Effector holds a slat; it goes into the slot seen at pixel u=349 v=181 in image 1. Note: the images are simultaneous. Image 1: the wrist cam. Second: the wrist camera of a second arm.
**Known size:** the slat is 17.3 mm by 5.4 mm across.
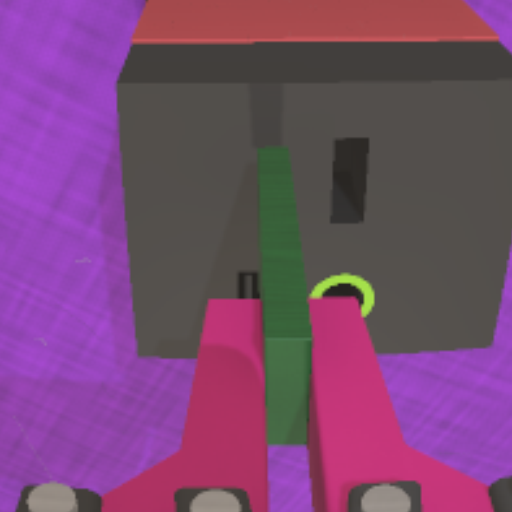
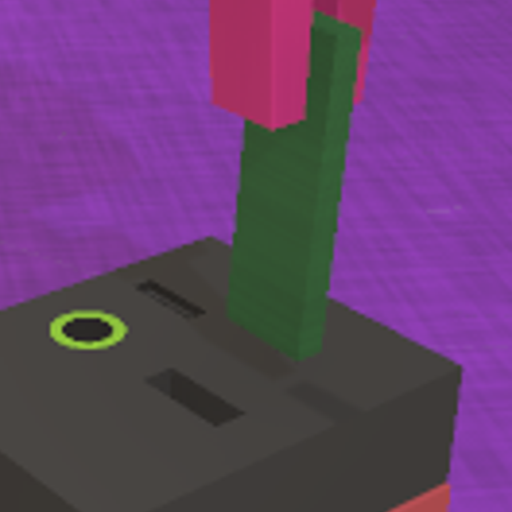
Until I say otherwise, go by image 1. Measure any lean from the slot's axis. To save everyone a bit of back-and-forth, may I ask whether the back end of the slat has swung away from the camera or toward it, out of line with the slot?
Toward
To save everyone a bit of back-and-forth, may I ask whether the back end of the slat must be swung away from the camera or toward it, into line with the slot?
Away
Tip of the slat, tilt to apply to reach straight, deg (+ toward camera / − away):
3°
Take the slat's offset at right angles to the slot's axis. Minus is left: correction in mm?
14.3 mm
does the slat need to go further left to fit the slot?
no
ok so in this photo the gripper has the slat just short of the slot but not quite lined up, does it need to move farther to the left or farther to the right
farther to the right
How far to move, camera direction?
5.1 mm away from the camera.
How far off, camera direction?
5.1 mm too close to the camera.
